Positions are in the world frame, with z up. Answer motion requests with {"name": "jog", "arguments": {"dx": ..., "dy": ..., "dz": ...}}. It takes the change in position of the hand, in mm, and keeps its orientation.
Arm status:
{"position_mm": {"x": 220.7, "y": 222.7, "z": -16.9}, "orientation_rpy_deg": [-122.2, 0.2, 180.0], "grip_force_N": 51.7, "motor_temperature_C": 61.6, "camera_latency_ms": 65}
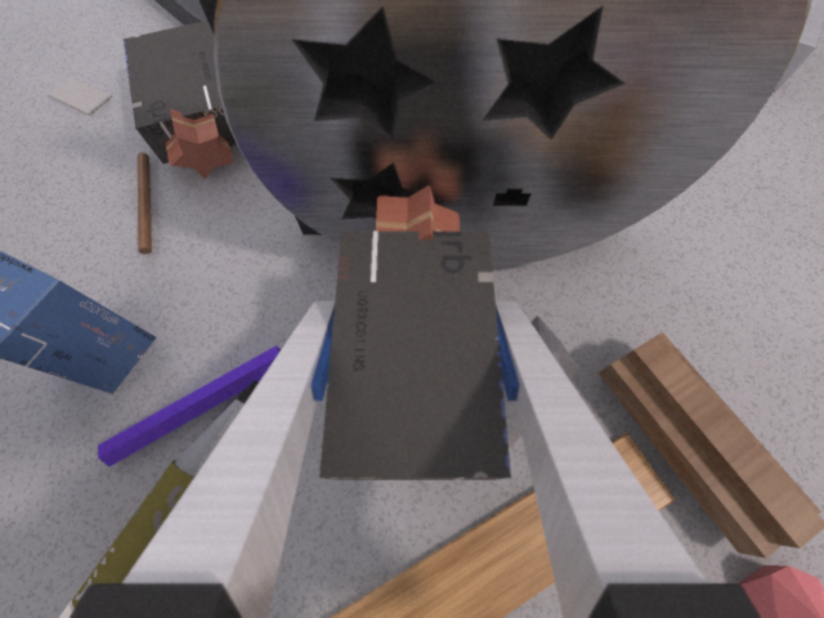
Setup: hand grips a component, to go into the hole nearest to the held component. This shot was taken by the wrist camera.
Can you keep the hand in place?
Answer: {"name": "jog", "arguments": {"dx": 0.0, "dy": 0.0, "dz": 0.0}}
